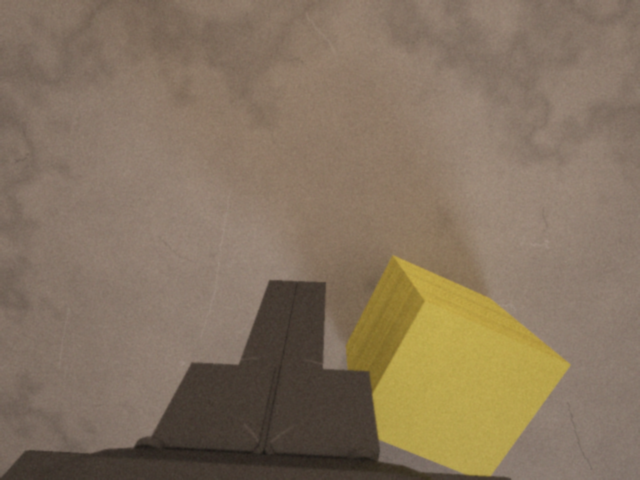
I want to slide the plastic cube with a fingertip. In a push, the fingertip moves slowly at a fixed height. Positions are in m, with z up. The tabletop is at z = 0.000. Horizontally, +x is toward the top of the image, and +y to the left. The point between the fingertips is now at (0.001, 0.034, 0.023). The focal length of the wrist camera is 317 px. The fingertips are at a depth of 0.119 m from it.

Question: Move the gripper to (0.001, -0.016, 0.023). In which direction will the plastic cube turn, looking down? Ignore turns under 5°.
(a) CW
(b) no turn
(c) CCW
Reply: a

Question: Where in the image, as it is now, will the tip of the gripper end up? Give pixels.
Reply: (430, 304)

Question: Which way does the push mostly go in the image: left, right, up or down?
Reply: right

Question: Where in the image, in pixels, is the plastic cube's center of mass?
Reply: (432, 353)

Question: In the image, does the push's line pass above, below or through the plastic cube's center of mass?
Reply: Above it
